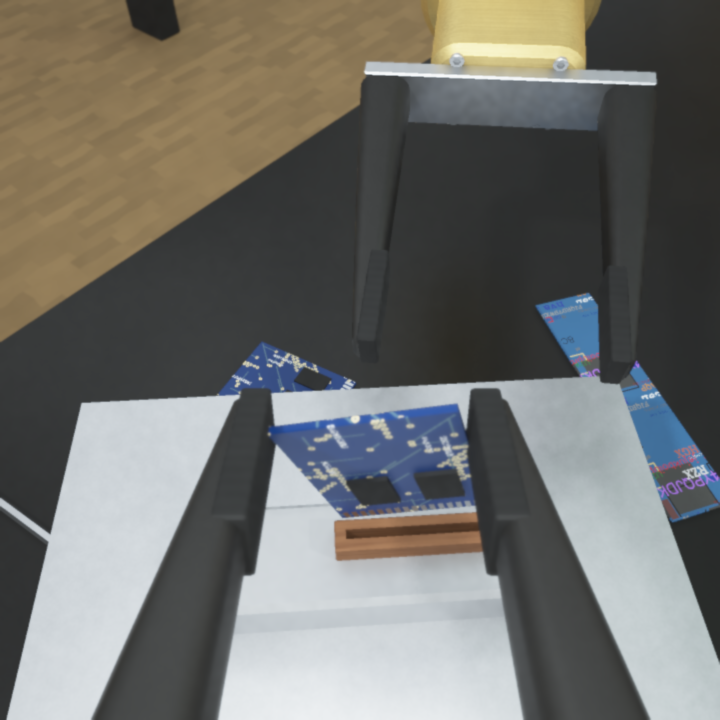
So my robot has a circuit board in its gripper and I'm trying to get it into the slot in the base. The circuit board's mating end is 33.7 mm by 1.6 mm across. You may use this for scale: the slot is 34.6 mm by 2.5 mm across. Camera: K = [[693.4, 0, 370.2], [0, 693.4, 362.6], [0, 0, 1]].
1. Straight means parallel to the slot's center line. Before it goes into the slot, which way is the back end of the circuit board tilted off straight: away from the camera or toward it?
The back end is tilted 10° toward the camera.
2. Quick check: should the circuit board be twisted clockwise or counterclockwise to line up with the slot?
counterclockwise
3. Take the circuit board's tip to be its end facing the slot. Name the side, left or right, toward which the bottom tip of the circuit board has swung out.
right
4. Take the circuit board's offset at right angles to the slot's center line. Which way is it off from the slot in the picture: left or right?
Left
